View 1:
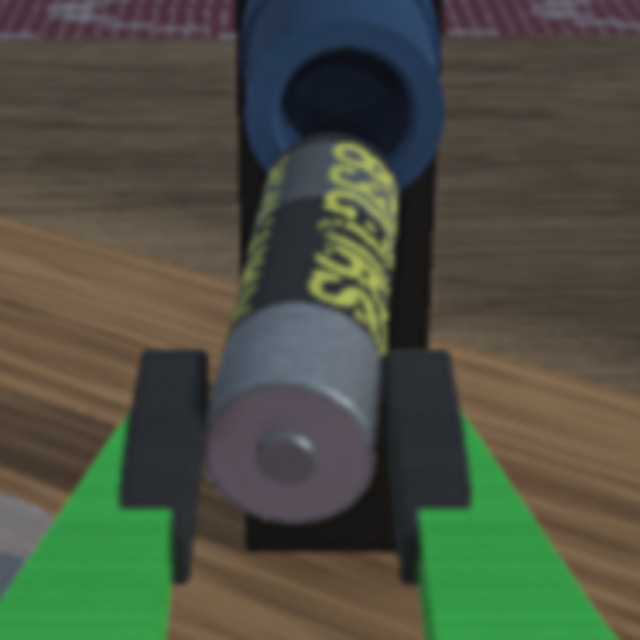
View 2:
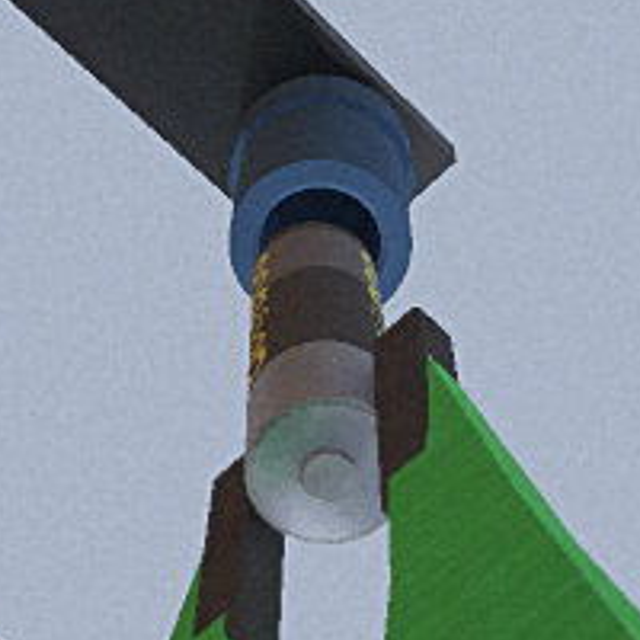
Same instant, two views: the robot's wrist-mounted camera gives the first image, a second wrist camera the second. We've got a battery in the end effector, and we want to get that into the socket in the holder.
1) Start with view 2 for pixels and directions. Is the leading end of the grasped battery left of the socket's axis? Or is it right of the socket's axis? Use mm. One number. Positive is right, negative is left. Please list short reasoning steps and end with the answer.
Leading end at (314, 279), socket at (320, 246)
Gap along the axis ≈ 24.0 mm
Pushed straight in, it lands at (315, 224)
Its miss has a component of 5.1 px left
Scale that way ≈ 5.33 px/mm
Offset = 5.1 / 5.33 = 1.0 mm
Answer: -1.0
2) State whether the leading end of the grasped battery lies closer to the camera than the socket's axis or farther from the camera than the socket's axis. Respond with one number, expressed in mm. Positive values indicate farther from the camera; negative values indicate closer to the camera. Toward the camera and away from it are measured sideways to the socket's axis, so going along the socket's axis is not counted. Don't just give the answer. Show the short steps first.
View 2: leading end at (314, 279), socket at (320, 246)
View 1: leading end at (332, 192), socket at (345, 115)
Let g be the gap along the axis, d the offset away from view 2's camera, and s the offset to the right in view 2
s ≈ -1.0 mm
In view 2 it looks 5.8 mm out along the axis: 0.41 g + 0.91 d = 5.8
In view 1 it looks 12.0 mm out along the axis: 0.36 g - 0.58 d - 0.73 s = 12.0
Solving: g = 24.1 mm, d = -4.5 mm
Answer: -4.5
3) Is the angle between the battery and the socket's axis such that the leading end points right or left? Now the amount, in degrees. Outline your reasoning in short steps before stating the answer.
Leading end at (314, 279)
50 mm back along its center line: (323, 404)
If it were straight, that would be at (309, 435)
The difference has a component of 13.0 px right
At about 7.23 px/mm, that's 13.0 / 7.23 = 1.8 mm
Its rear end leans asin(1.8 / 50) = 2° that way, so its leading end points left
Answer: 2 degrees left
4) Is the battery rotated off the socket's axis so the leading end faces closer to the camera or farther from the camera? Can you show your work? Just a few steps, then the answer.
If it were straight, the battery would be seen about 26° from end-on
It's seen about 20° from end-on
Its rear end leans 26 - 20 = 6° closer to the camera, so its leading end points farther from the camera
Answer: Farther
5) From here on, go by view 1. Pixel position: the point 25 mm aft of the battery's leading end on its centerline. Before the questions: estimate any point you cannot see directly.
(319, 268)
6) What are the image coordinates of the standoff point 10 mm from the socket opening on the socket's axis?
(346, 137)
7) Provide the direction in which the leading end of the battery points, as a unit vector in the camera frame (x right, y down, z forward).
[0.10, -0.47, 0.88]
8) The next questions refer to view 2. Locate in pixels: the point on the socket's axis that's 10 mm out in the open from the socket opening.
(319, 268)
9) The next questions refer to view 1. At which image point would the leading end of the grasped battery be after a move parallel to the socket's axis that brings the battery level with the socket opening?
(329, 136)
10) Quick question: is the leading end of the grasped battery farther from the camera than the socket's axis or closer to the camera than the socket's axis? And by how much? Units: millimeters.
3.6 mm farther
